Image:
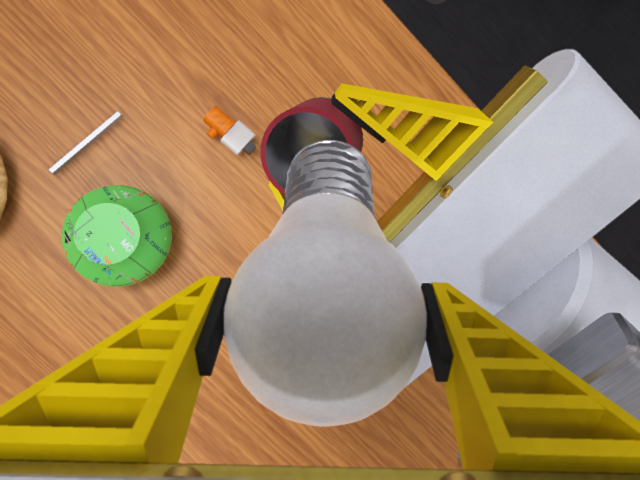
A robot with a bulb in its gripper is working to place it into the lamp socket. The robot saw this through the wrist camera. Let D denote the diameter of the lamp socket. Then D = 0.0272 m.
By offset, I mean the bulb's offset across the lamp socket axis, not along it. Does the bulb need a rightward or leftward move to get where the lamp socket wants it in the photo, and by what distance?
Leftward, 8.0 mm
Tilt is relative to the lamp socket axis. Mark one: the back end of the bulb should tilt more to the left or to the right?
left
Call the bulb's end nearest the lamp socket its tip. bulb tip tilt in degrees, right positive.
-7
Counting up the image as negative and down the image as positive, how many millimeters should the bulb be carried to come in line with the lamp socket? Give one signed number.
-4.1 mm
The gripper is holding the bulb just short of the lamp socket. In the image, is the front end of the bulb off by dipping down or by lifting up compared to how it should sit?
up
